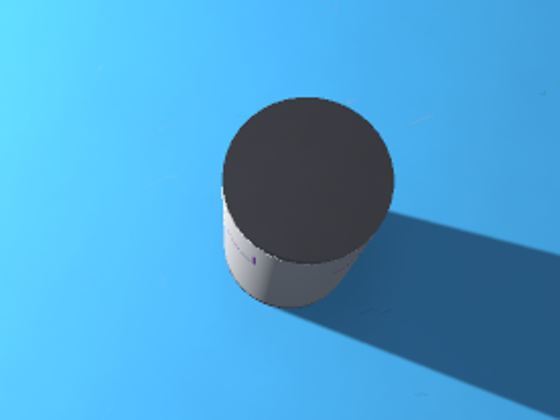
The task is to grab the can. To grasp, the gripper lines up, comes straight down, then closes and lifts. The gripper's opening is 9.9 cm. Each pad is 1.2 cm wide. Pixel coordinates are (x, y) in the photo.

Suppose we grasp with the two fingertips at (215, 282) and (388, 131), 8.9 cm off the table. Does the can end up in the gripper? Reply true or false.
true
